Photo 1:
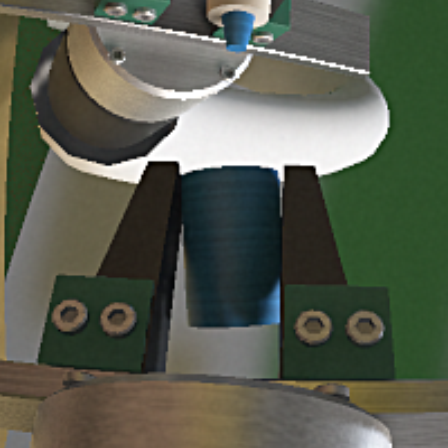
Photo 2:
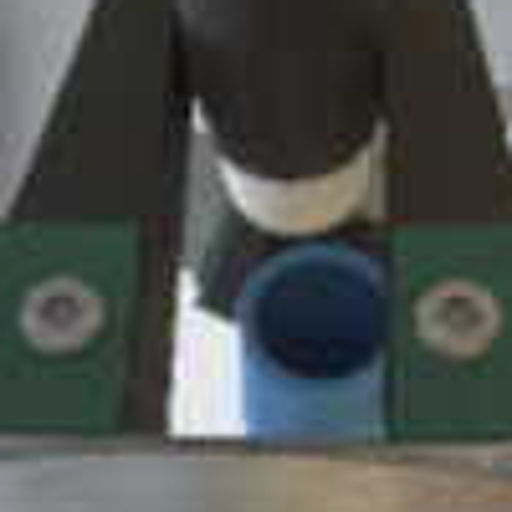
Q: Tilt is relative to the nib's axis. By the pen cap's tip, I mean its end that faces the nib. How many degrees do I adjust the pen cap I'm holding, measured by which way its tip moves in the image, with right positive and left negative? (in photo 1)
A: 5°
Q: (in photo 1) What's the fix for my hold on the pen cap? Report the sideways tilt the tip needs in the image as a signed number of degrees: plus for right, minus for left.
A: 5°
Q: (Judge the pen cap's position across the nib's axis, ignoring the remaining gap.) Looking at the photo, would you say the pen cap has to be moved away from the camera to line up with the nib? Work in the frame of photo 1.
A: Yes
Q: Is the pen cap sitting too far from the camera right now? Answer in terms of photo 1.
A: No
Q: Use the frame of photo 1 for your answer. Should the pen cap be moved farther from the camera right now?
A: Yes
